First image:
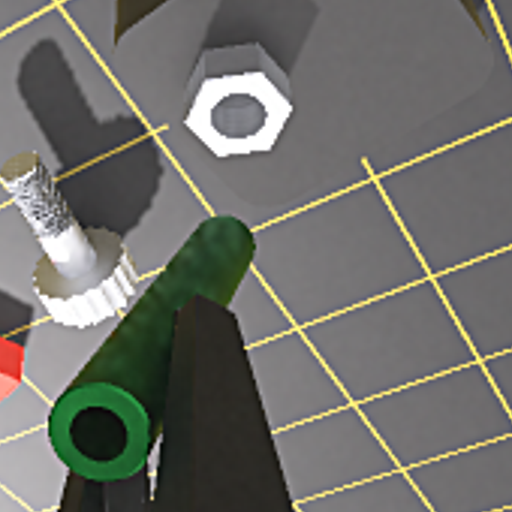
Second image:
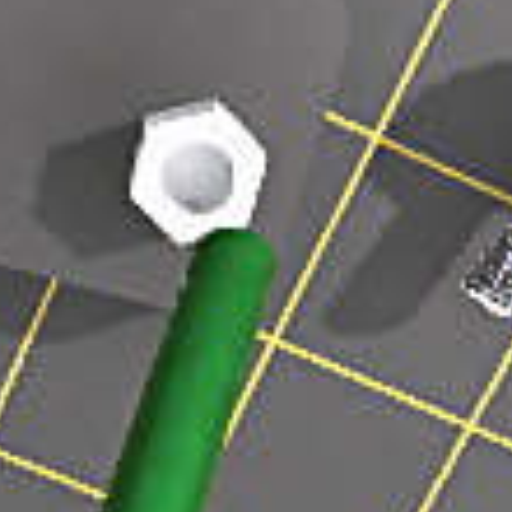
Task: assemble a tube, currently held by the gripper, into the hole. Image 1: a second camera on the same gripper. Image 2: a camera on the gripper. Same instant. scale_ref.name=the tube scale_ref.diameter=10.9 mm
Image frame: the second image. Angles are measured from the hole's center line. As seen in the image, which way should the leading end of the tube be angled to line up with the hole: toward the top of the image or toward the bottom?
bottom

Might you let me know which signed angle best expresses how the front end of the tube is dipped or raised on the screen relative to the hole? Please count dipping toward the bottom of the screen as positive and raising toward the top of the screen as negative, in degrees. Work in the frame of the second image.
-26°

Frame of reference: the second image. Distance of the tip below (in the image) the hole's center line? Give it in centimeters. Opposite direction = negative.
0.29

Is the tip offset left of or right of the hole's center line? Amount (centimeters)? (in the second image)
right, 0.33 cm

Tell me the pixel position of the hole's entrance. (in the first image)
(238, 116)

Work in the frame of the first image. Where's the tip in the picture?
(223, 246)

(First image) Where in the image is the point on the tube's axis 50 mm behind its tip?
(159, 342)

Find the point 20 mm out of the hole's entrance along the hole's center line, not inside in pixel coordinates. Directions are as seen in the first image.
(244, 183)

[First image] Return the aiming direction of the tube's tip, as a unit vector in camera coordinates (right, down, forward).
[0.22, -0.29, 0.93]

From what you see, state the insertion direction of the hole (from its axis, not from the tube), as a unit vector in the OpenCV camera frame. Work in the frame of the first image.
[0.00, -0.72, 0.69]

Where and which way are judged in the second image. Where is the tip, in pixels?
(235, 260)

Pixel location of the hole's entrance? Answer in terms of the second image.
(197, 178)

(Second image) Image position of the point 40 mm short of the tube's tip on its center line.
(157, 494)

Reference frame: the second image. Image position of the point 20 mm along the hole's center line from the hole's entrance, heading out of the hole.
(204, 210)

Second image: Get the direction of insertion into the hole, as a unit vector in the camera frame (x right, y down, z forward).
[-0.02, -0.35, 0.94]

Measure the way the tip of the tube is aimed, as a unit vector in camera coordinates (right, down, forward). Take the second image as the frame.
[0.25, -0.72, 0.65]

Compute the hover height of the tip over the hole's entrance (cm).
3.52 cm

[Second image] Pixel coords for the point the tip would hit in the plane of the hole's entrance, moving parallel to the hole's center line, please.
(220, 198)

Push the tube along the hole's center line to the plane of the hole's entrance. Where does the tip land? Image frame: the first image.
(215, 121)

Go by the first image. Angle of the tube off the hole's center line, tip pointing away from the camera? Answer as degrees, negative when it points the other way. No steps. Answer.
30
